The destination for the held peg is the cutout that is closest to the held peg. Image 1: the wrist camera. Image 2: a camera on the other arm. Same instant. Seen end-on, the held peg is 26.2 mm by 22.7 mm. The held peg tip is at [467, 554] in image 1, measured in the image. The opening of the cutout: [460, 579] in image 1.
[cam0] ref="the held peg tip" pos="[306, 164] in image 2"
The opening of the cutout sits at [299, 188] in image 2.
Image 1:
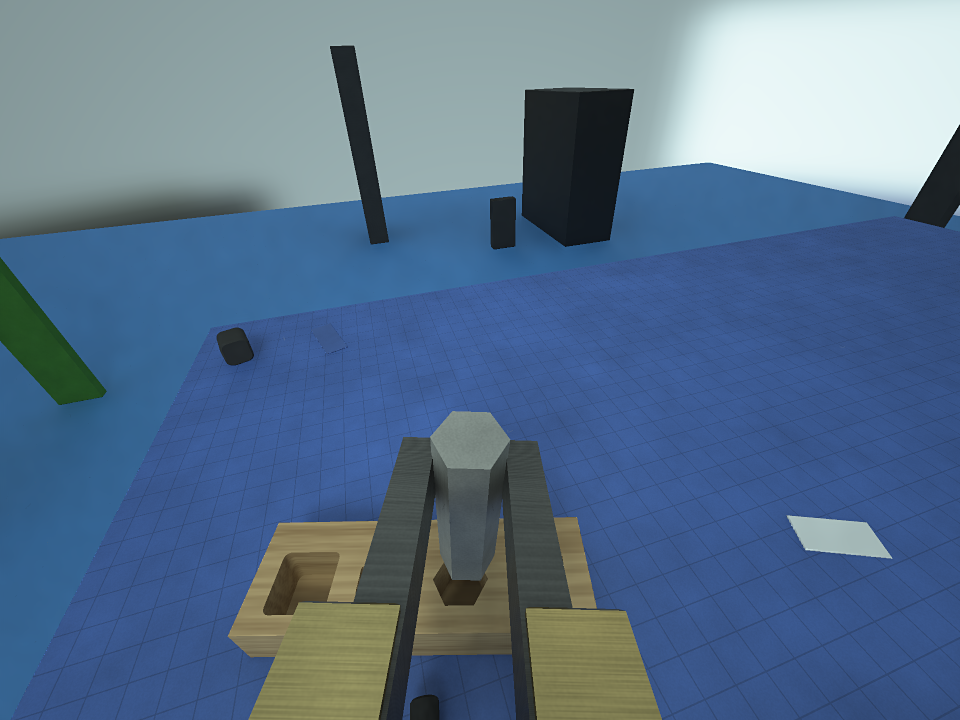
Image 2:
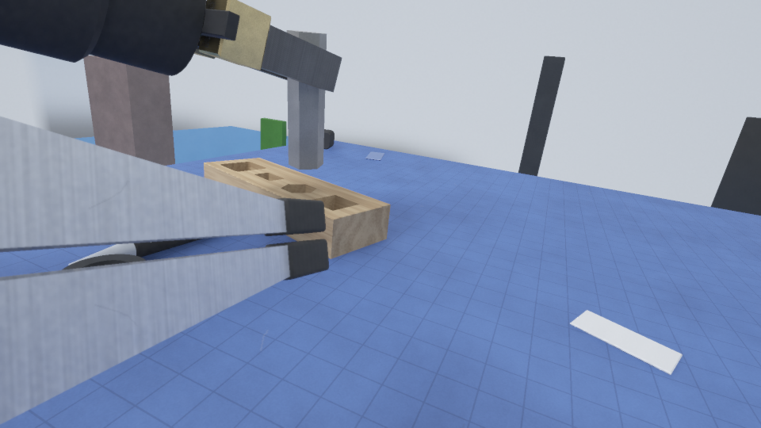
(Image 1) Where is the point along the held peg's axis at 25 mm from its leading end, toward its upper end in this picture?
[467, 530]
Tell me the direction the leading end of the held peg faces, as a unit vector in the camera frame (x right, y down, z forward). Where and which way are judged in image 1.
[-0.03, 0.75, 0.66]
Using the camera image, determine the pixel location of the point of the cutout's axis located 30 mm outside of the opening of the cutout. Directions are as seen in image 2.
[300, 150]
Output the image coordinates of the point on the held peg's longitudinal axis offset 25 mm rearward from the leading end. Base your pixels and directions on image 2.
[306, 131]
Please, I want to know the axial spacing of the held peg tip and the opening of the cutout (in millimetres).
19.8
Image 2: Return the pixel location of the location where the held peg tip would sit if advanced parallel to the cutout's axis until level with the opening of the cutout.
[305, 189]
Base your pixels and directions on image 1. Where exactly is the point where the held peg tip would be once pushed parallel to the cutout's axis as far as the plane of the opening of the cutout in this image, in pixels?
[469, 574]
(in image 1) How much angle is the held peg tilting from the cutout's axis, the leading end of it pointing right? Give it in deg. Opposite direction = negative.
-3
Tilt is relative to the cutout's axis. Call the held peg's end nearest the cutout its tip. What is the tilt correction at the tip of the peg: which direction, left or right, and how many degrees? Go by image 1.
Right, 3°
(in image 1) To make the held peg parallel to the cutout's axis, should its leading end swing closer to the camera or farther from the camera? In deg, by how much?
6° closer
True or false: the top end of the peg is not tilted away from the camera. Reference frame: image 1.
True
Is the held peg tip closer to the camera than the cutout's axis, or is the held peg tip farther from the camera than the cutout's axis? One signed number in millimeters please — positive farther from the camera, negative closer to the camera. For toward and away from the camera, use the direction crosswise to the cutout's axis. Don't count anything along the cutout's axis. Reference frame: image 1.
1.6
